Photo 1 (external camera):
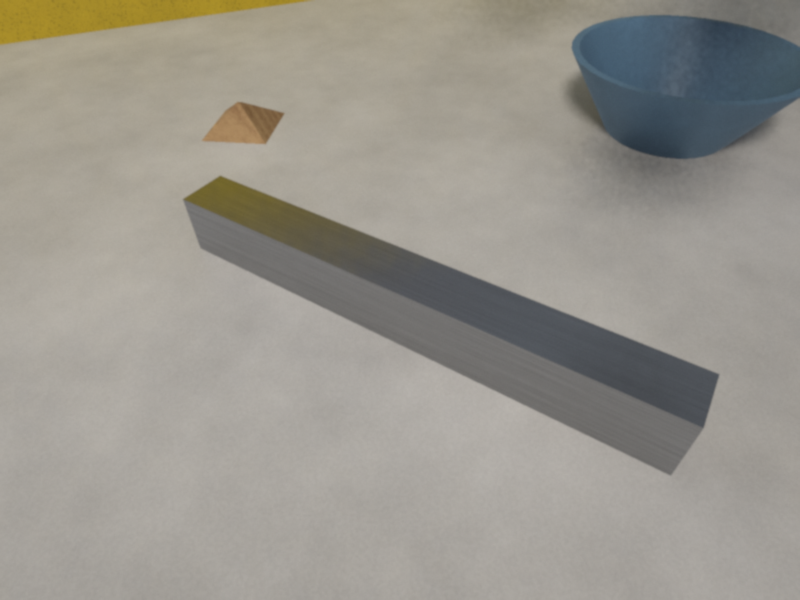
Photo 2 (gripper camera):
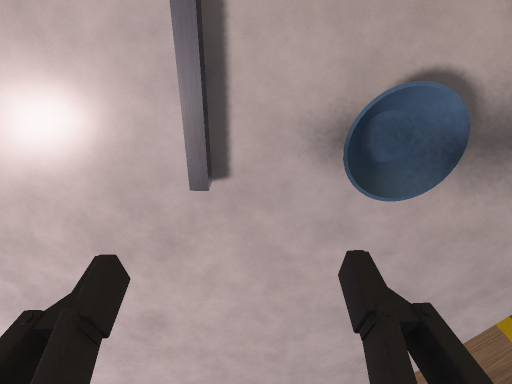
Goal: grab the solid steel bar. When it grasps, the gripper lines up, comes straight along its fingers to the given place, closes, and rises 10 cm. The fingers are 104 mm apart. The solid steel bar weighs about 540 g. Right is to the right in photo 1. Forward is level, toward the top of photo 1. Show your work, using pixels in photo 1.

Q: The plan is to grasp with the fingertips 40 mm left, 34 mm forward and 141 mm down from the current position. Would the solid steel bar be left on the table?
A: Open fingertips: [432, 335] and [553, 174]
Their height above the table: 6 mm
Way in: a finger hits the solid steel bar at [474, 327].
Answer: Yes.
